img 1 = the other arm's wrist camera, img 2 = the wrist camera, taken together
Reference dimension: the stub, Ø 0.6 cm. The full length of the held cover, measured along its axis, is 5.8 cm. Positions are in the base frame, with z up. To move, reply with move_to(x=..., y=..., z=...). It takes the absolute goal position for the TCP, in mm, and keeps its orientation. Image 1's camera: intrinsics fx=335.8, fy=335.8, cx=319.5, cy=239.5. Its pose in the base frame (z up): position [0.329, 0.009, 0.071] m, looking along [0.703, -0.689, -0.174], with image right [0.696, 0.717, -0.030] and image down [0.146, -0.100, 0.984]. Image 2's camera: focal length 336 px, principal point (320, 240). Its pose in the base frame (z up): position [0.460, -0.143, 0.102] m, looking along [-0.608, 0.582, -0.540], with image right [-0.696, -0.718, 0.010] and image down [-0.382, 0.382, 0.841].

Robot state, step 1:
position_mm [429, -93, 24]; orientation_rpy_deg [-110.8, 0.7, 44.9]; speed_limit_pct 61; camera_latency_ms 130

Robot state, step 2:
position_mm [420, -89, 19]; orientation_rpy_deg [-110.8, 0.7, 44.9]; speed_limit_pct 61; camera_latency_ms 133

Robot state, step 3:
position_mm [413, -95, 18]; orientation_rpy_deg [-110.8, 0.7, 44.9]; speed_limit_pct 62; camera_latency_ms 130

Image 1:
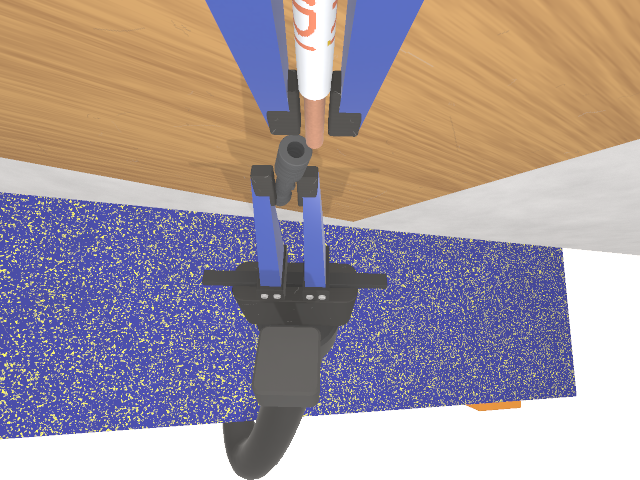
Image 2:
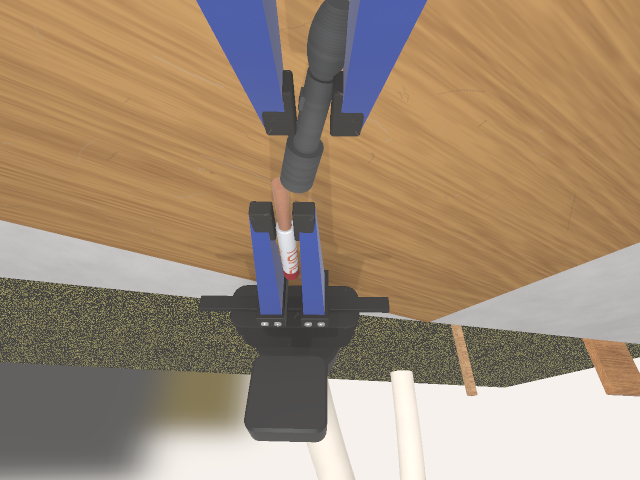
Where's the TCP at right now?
[413, -95, 18]
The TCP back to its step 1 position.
move_to(x=429, y=-93, z=24)
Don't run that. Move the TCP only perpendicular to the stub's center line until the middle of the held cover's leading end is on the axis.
move_to(x=418, y=-90, z=16)
